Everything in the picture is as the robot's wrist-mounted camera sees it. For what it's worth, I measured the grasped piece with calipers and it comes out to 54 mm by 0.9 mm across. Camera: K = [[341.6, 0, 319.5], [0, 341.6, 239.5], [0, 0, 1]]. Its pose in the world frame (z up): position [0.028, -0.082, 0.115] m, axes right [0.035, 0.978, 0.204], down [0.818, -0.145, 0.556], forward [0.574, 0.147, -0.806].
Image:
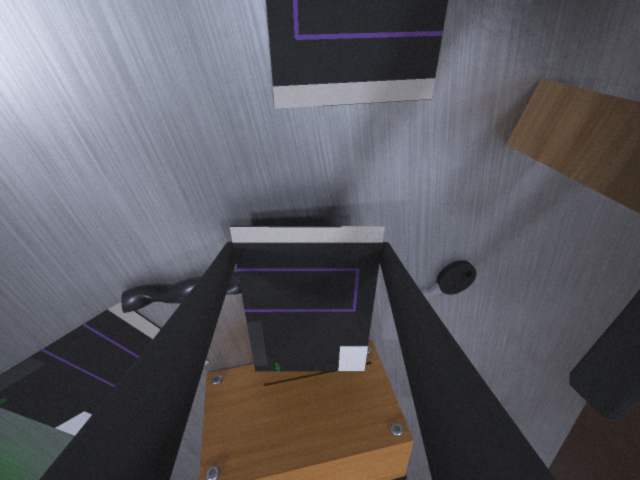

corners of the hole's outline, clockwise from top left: (264, 382), (370, 360), (371, 364), (265, 386)

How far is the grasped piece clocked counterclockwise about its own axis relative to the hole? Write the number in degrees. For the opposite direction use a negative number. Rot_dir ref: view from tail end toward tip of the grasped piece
-11.3

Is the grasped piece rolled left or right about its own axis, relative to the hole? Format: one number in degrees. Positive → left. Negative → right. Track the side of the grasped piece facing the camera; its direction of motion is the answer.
11.3

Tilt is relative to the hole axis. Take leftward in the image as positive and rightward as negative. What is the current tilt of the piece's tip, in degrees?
2.4°

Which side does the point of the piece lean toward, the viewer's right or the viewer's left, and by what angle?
The viewer's left, 2.4°
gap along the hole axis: 2.9 mm

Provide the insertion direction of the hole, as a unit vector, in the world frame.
[1.00, 0.00, 0.00]
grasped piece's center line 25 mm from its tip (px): (309, 338)

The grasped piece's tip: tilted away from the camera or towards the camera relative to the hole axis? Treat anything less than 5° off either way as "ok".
ok

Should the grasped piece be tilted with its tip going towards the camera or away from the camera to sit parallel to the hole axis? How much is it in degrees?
1.0° towards

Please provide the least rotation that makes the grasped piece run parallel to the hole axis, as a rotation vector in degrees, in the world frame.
[0, -1, 2]
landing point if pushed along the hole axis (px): (310, 374)
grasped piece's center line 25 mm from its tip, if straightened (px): (307, 337)
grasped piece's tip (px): (309, 370)

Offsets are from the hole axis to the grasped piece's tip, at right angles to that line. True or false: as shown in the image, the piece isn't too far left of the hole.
False
